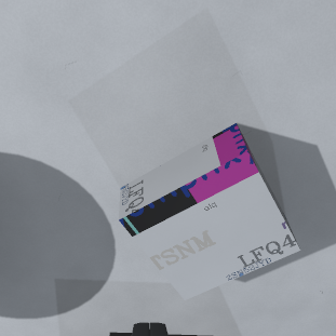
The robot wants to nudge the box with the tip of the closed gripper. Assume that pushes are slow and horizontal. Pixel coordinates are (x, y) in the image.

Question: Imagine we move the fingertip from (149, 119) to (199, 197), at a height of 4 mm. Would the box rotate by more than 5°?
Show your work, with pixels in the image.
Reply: In the image, it goes mostly down.
The center of mass is at (208, 218). Projected to the push's height, it's at (206, 207).
The push's line passes through the center of mass.
Pushing down, through the center of mass, slides it with almost no turn.
Answer: No.
